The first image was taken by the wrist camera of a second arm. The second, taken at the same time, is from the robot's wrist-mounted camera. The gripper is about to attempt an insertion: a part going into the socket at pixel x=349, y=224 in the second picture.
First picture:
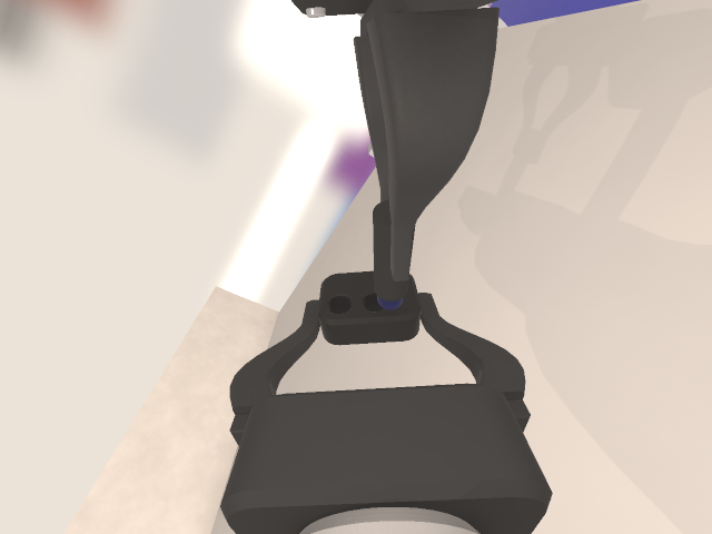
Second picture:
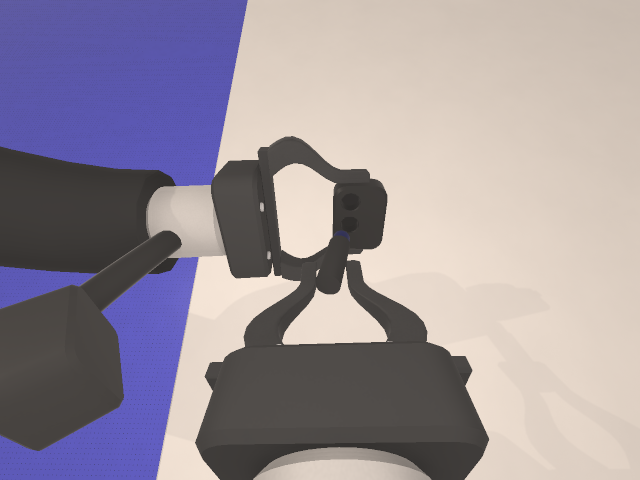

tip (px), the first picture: [390, 299]
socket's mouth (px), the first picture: [374, 301]
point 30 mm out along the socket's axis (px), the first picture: [372, 247]
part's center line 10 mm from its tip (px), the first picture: [390, 285]
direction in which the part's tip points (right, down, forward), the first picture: [0.06, 0.66, 0.75]
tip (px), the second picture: [341, 237]
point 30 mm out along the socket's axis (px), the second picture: [351, 250]
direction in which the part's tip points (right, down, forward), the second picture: [0.22, -0.53, 0.82]
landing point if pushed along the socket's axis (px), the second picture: [341, 233]
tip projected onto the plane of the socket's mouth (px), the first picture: [390, 308]
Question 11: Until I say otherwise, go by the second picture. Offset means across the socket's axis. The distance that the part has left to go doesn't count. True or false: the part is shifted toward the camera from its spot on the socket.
False
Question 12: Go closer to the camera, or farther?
Closer.
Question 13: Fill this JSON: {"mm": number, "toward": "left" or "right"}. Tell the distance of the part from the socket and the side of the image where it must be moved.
{"mm": 5.5, "toward": "right"}
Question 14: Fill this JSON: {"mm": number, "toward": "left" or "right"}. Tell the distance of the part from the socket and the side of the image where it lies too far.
{"mm": 5.5, "toward": "left"}
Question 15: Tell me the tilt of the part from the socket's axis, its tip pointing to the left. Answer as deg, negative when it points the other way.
-10
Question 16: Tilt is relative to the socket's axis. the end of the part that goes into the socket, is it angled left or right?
right
